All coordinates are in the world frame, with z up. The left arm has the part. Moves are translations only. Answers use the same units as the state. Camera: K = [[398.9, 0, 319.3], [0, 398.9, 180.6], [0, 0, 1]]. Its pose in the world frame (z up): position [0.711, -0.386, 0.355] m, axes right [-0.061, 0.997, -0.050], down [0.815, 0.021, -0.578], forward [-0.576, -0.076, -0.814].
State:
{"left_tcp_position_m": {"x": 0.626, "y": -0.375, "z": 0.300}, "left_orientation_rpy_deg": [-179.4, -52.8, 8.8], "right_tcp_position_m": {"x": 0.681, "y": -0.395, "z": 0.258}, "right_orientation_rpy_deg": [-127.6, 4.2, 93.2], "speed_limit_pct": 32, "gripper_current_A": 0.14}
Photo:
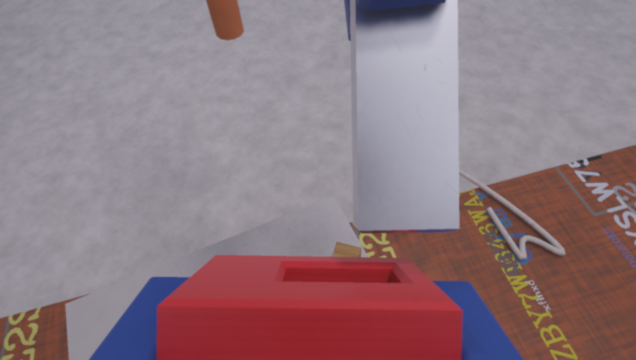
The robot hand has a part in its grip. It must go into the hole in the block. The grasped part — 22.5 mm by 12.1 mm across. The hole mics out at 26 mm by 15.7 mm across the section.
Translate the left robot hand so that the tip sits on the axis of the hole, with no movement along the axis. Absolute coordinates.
{"x": 0.629, "y": -0.389, "z": 0.304}
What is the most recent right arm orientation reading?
[-127.6, 4.2, 93.2]
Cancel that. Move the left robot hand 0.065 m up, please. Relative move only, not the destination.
{"x": 0.000, "y": 0.000, "z": 0.065}
